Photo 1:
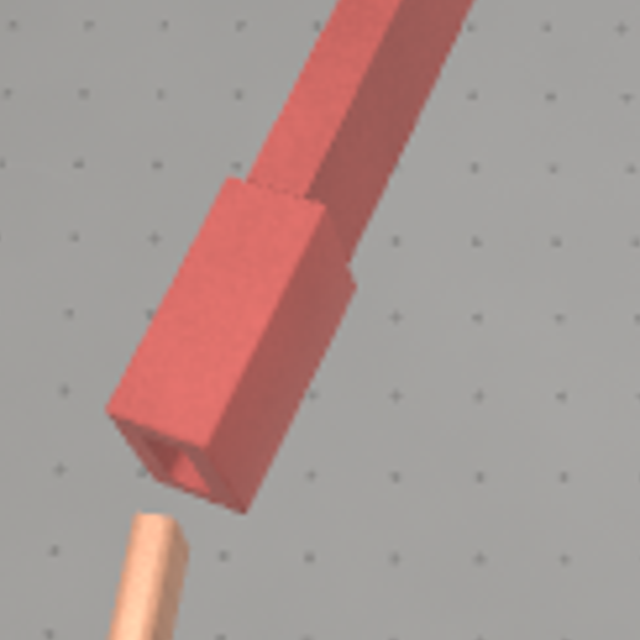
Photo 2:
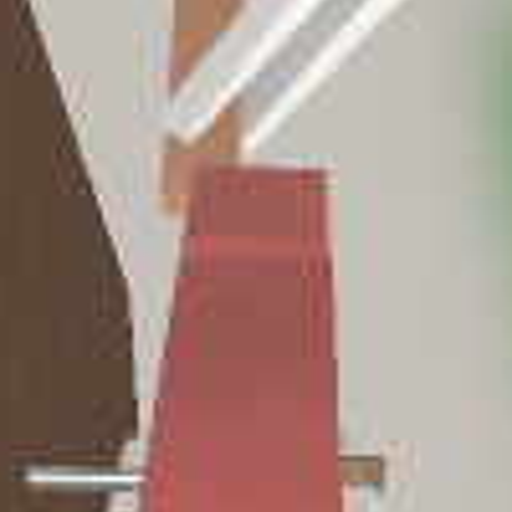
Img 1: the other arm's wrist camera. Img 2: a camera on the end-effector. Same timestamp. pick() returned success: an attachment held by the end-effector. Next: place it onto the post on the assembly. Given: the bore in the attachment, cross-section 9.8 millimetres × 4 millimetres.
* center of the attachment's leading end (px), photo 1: (176, 465)
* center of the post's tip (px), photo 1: (162, 532)
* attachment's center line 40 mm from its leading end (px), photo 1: (375, 69)
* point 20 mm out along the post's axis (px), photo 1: (206, 316)
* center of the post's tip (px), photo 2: (202, 202)
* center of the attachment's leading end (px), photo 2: (260, 205)
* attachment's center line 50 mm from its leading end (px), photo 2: (248, 400)
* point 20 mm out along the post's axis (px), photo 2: (197, 311)
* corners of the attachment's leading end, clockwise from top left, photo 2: (193, 165), (328, 167), (326, 244), (193, 242)
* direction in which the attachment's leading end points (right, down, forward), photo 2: [0.04, -0.24, 0.97]
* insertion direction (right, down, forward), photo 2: [0.02, -0.49, 0.87]
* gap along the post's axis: 4 mm
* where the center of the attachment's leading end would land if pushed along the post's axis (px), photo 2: (260, 186)
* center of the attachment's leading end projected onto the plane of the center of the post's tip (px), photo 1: (168, 508)
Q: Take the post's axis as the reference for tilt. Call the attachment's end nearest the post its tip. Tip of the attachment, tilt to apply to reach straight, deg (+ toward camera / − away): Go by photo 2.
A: 15.4°
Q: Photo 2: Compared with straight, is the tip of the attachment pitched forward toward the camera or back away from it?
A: The tip is pitched back away from the camera.
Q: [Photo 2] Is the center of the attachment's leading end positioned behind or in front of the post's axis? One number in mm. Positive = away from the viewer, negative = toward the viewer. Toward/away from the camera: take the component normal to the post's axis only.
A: -2
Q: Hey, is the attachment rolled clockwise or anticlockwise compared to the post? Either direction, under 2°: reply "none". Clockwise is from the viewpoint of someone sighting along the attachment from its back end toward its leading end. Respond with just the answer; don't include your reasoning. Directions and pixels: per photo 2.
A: clockwise
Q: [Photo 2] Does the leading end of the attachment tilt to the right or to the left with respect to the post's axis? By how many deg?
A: right, 1.7°
